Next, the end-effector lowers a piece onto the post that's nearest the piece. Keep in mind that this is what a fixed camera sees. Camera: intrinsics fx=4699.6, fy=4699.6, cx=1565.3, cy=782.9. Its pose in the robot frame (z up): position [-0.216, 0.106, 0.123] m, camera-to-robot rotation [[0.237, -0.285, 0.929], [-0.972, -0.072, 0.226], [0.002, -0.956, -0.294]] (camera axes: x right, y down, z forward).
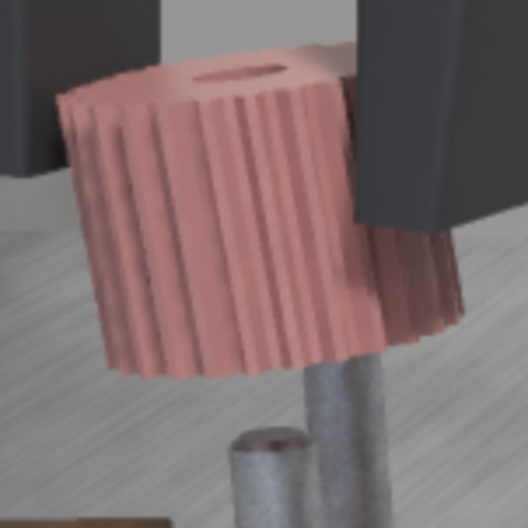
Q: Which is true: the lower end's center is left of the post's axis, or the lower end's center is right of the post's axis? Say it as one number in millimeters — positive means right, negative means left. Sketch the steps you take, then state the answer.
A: Lower end at [287, 338], post at [271, 434]
Gap along the axis ≈ 5.6 mm
Pushed straight on, it lands at [294, 423]
Its miss has a component of 23.6 px right
Scale that way ≈ 16.11 px/mm
Offset = 23.6 / 16.11 = 1.5 mm
Final answer: 1.5

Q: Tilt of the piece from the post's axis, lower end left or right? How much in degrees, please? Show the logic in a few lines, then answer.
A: Lower end at [287, 338]
10 mm back along its center line: [260, 184]
If it were straight, that would be at [275, 183]
The difference has a component of 15.6 px left
At about 16.28 px/mm, that's 15.6 / 16.28 = 1.0 mm
Its upper end leans asin(1.0 / 10) = 6° that way, so its lower end points right
Final answer: right, 6°

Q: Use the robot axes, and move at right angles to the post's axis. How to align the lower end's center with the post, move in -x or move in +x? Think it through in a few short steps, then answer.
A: Move right ≈ -1.5 mm, along [0.49, -0.87, 0.00]
Move away from the camera ≈ -2.7 mm, along [0.87, 0.49, 0.00]
x: -1.5 × 0.49 + -2.7 × 0.87 = -3.1 mm
Final answer: -x

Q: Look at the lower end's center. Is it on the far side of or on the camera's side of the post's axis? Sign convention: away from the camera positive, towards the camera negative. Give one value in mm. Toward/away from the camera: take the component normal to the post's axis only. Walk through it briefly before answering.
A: Lower end at [287, 338], post at [271, 434]
Gap along the axis ≈ 5.6 mm
Pushed straight on, it lands at [294, 423]
Its miss has a component of 9.2 px away from the camera
Scale that way ≈ 3.35 px/mm
Offset = 9.2 / 3.35 = 2.7 mm
Final answer: 2.7

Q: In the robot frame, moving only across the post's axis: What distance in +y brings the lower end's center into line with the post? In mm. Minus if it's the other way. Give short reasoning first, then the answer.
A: Move right ≈ -1.5 mm, along [0.49, -0.87, 0.00]
Move away from the camera ≈ -2.7 mm, along [0.87, 0.49, 0.00]
y: -1.5 × -0.87 + -2.7 × 0.49 = 0.0 mm
Final answer: 0.0

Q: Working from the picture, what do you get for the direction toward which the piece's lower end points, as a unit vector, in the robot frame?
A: [0.03, -0.09, -1.00]

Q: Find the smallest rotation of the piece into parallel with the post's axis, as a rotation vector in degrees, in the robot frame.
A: [5, 2, 0]

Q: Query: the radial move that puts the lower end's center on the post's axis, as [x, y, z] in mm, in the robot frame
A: [-3.1, -0.1, 0.0]
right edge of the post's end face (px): [305, 432]
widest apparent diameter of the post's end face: 68 px
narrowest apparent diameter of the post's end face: 14 px
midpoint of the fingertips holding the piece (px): [254, 181]
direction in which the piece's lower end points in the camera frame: [0.10, 0.95, 0.30]
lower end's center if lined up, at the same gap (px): [264, 347]
